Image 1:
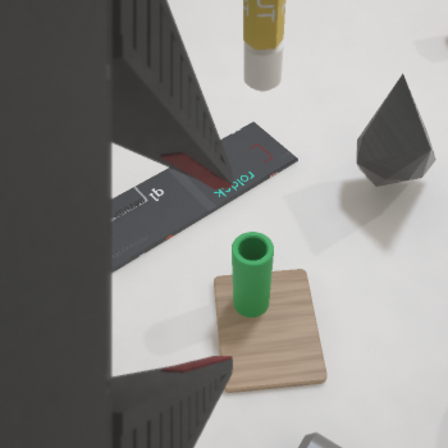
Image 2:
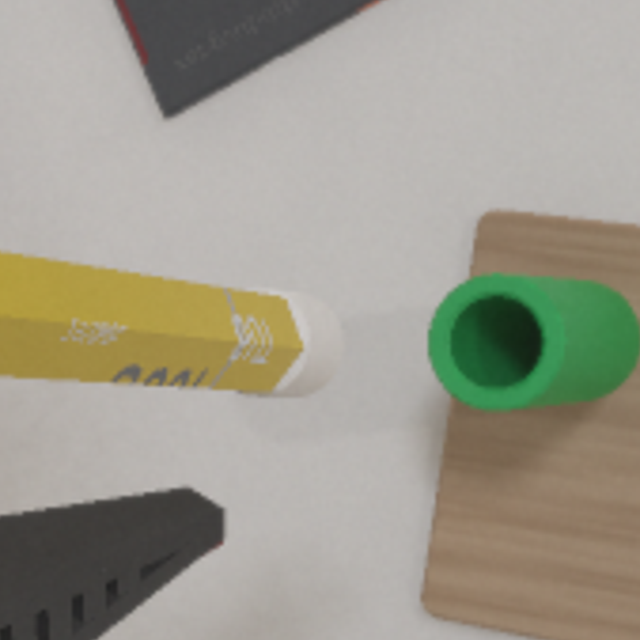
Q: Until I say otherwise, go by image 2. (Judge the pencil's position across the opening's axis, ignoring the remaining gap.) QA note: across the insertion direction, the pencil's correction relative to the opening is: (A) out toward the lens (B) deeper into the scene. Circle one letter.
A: B
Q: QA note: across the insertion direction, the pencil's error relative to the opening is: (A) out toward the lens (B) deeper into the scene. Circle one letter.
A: A
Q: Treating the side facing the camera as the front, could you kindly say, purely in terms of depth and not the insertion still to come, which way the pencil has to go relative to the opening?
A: Toward the back
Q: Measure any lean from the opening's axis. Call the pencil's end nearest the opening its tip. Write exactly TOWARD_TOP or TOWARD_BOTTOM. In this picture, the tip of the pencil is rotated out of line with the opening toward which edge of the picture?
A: TOWARD_BOTTOM
